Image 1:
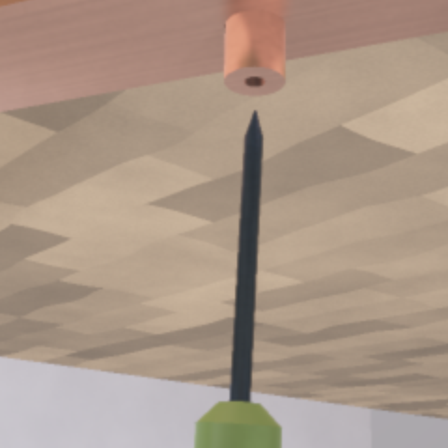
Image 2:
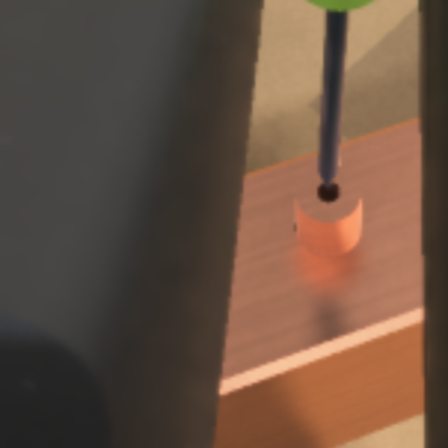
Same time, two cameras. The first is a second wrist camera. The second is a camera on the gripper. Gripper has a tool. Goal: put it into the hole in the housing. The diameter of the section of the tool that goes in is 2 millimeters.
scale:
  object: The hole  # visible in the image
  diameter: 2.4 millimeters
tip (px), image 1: (255, 110)
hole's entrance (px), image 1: (254, 81)
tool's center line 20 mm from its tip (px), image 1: (245, 301)
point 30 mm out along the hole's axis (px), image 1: (250, 362)
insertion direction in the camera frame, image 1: [0.03, -0.93, 0.36]
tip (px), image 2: (327, 186)
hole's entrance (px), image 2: (328, 191)
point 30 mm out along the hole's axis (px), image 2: (328, 10)
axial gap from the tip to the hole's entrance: 4 mm
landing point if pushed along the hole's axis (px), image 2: (327, 210)
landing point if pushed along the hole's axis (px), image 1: (255, 72)
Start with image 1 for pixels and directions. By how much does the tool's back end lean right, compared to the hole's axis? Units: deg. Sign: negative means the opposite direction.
-2.0
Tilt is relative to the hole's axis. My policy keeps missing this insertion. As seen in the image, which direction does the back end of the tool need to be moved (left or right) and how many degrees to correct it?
Right, 2.0 degrees
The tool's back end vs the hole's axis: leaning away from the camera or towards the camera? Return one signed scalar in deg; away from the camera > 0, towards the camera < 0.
2.9
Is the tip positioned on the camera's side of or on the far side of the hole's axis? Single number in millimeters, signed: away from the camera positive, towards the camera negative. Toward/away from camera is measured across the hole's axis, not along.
-2
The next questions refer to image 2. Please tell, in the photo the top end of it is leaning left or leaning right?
right
